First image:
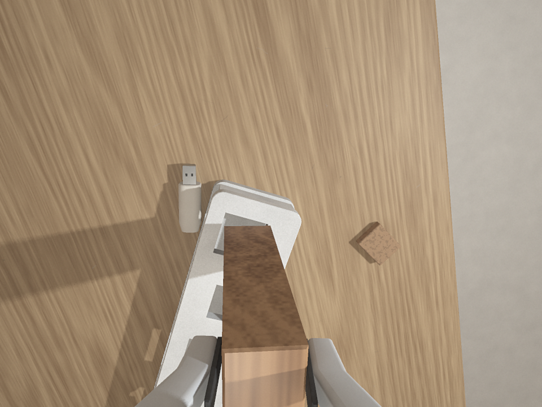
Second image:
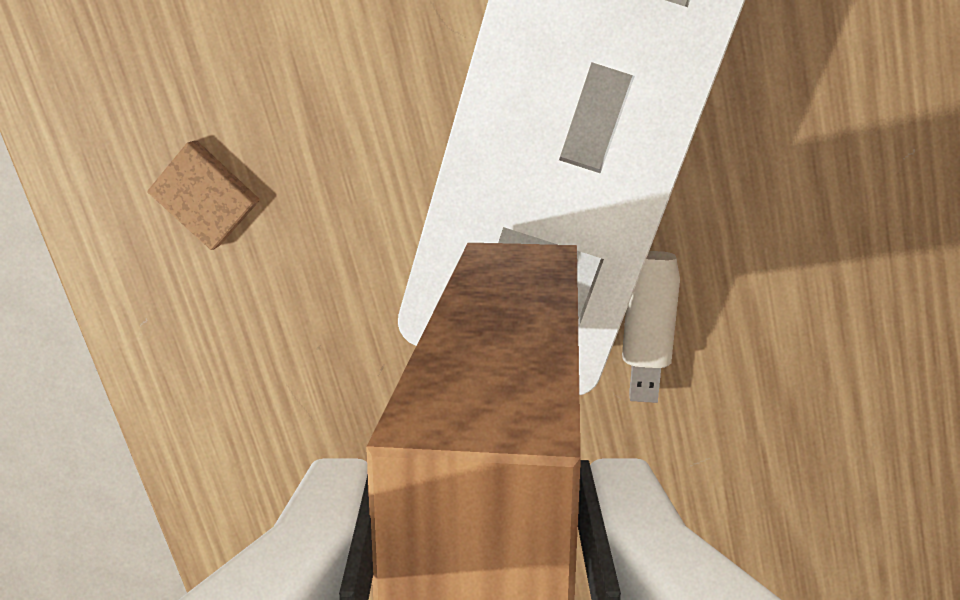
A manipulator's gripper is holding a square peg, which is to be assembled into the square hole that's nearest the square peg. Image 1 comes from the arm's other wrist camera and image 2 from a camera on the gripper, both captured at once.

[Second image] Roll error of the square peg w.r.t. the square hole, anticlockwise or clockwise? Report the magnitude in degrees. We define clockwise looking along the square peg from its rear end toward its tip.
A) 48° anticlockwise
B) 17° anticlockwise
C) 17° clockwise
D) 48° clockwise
B

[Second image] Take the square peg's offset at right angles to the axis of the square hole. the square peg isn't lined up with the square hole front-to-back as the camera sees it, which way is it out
forward, toward the camera

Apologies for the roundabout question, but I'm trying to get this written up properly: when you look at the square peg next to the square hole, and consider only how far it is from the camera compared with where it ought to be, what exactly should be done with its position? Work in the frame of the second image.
Move it farther from the camera

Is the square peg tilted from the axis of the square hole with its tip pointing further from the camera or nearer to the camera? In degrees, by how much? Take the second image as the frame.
0°
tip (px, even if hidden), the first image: (247, 246)
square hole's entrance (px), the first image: (240, 238)
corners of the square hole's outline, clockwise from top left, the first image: (225, 212), (268, 224), (254, 263), (212, 252)
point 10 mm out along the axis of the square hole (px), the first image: (241, 245)
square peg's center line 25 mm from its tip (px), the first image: (249, 265)
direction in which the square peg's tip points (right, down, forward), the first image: [-0.10, -0.29, 0.95]
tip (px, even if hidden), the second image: (521, 294)
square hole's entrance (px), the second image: (537, 290)
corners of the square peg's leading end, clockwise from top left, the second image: (471, 245), (573, 247), (569, 343), (471, 339)
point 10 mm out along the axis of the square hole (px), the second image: (535, 303)
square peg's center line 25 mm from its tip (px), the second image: (514, 329)
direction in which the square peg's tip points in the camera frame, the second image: [0.11, -0.31, 0.95]
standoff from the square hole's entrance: 8.7 mm
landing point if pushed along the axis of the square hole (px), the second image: (523, 284)
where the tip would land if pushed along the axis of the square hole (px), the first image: (246, 240)
